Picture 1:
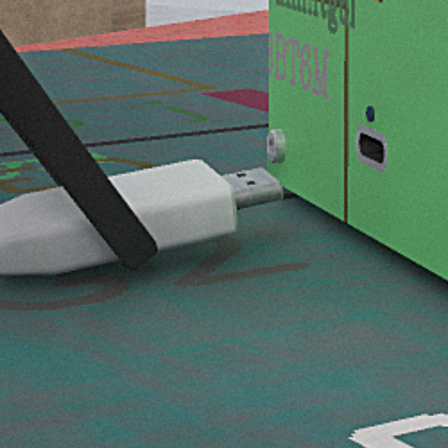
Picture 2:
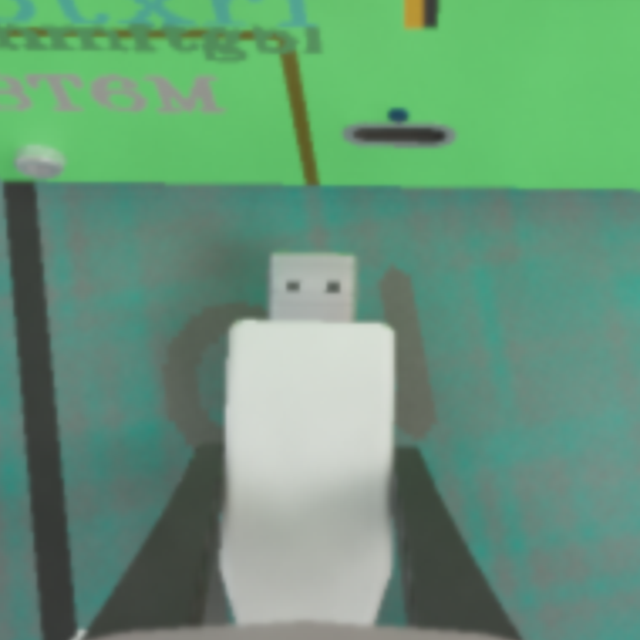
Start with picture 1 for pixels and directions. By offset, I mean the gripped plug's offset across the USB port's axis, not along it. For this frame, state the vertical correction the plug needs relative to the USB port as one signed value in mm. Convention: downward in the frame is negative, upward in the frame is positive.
+3.3 mm
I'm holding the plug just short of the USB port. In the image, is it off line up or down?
down
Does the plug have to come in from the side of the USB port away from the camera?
Yes
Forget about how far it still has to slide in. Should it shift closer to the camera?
Yes
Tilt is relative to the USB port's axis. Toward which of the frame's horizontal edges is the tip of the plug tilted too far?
Toward the top edge
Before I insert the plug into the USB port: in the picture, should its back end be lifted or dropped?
Lifted
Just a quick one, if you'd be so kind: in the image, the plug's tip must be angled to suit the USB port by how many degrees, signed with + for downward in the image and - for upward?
+7°
